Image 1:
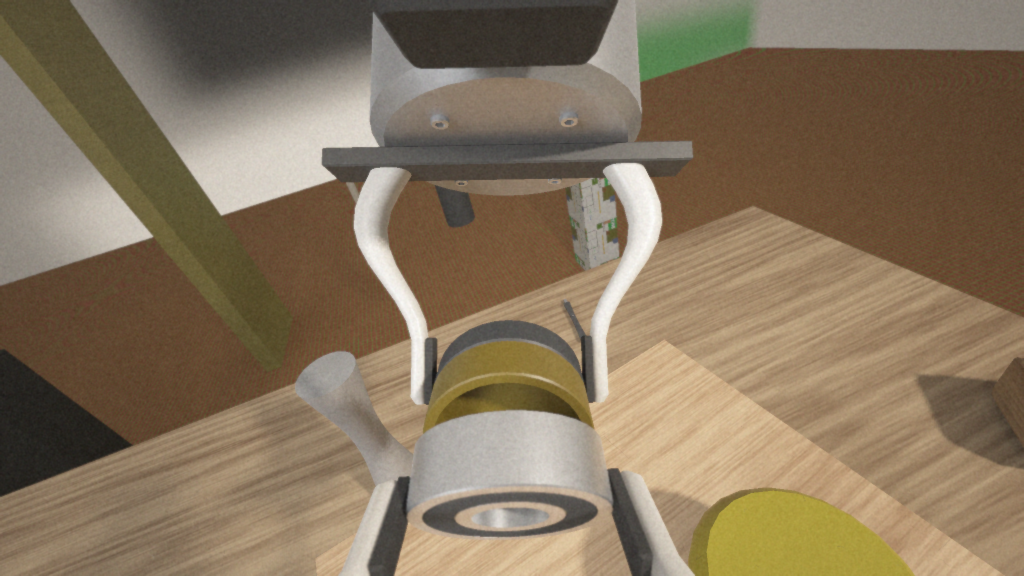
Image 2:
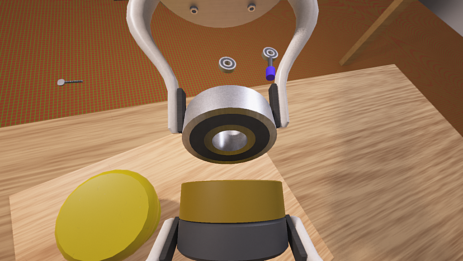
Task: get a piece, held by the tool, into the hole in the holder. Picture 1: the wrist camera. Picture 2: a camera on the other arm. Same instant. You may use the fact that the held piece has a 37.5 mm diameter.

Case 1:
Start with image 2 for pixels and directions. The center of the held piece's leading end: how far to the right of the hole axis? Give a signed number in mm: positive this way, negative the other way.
-0.5
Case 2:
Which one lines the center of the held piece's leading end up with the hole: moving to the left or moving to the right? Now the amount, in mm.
right, 0.5 mm
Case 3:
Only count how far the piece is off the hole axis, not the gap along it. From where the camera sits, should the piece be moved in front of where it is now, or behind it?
behind
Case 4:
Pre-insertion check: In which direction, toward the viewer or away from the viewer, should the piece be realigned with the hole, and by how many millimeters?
Away from the viewer, 14.0 mm
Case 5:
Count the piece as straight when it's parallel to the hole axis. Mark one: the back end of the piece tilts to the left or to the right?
left
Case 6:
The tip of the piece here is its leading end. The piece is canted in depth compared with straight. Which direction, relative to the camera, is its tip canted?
Toward the camera
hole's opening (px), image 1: [508, 441]
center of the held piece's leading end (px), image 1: [508, 452]
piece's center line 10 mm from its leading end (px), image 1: [510, 507]
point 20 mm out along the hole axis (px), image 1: [507, 518]
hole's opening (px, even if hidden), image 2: [231, 183]
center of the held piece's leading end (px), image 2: [229, 141]
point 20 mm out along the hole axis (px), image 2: [230, 139]
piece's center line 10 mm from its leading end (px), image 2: [228, 122]
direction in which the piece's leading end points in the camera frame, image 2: [0.05, 0.78, -0.63]
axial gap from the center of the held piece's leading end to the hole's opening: 15.3 mm
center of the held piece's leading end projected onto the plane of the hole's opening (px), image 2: [230, 181]
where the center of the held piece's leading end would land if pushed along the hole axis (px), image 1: [509, 399]
